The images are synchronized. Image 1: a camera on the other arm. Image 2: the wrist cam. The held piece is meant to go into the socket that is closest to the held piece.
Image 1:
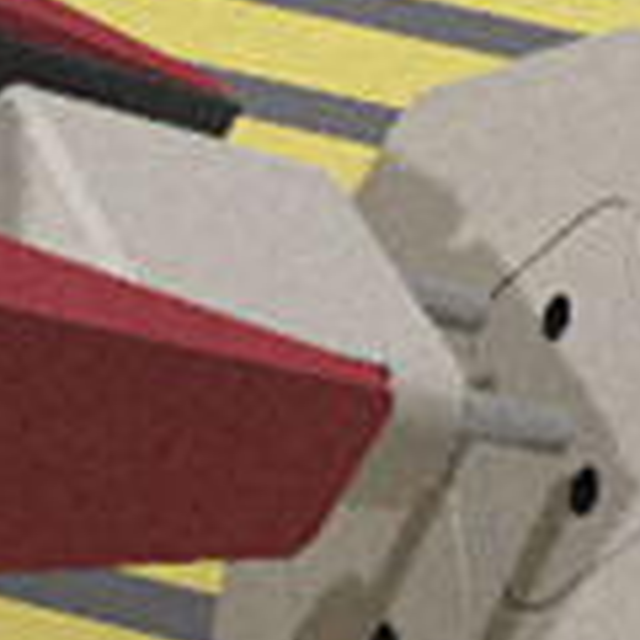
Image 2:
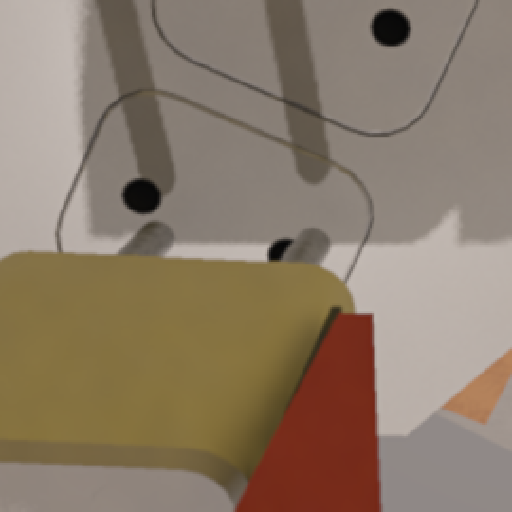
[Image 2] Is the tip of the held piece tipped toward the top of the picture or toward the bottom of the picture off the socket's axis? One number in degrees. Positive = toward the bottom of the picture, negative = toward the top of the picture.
-1
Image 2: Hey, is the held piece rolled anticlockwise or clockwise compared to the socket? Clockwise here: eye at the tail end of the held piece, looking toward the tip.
anticlockwise
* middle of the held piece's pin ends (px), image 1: [521, 372]
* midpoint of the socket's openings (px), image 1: [569, 402]
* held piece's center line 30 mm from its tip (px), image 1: [258, 312]
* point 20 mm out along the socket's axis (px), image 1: [394, 359]
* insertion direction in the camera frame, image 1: [0.72, 0.27, 0.64]
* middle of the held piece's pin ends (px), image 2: [236, 238]
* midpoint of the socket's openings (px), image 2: [215, 226]
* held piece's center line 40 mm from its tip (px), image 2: [83, 435]
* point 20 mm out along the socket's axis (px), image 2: [160, 302]
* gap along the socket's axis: 3.9 mm
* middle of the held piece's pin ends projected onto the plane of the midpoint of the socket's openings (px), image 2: [245, 225]
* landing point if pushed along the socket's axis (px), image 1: [554, 381]
